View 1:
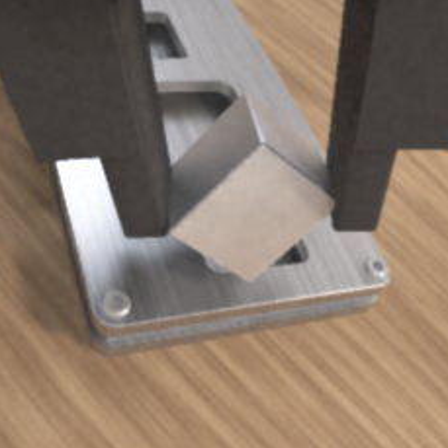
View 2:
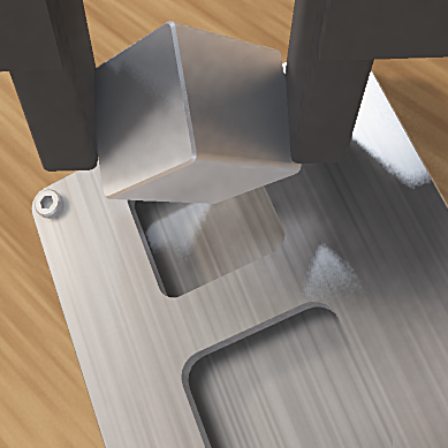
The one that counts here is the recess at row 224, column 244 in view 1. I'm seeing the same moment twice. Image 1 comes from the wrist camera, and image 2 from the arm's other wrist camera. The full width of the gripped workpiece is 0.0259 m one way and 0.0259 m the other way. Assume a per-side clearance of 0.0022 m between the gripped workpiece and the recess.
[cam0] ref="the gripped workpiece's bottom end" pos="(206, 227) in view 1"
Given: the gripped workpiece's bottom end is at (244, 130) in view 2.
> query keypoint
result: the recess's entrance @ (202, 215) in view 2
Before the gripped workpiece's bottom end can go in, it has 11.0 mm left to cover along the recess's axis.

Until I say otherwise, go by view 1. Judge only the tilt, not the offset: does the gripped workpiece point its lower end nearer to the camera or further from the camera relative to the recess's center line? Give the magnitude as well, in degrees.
Nearer, 21.7°

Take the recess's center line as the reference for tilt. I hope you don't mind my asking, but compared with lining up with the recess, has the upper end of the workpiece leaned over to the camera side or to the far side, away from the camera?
Far side

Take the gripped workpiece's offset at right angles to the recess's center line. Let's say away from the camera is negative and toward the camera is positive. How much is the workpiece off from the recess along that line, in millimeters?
+16.4 mm

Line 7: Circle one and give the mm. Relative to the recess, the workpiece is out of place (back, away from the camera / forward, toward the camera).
Forward, toward the camera, 16.4 mm

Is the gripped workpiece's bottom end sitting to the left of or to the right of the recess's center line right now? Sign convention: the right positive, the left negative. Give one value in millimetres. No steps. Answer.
-9.1

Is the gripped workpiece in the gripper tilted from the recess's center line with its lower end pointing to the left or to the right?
Left

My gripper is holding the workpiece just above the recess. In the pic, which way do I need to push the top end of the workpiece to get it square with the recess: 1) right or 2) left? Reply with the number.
2

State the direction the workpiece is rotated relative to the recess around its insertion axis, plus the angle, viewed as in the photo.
clockwise, 18.1°

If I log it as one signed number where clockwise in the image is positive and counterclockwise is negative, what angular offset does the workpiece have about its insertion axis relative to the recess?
18.1°
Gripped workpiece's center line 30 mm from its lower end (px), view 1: (293, 145)
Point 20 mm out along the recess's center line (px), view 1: (266, 173)
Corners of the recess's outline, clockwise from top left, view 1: (177, 188), (273, 181), (313, 261), (211, 274)
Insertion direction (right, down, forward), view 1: [-0.27, 0.53, 0.80]
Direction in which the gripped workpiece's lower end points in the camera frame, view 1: [-0.68, 0.57, 0.45]
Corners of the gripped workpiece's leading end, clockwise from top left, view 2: (194, 95), (279, 50), (301, 169), (212, 202)
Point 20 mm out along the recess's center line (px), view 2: (172, 181)
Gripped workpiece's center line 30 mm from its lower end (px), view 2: (136, 114)
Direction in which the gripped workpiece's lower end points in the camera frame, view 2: [0.71, -0.03, 0.70]
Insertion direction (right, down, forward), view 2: [0.31, 0.27, 0.91]
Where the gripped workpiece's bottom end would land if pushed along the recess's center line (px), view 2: (257, 151)
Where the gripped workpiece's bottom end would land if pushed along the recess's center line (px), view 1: (196, 254)
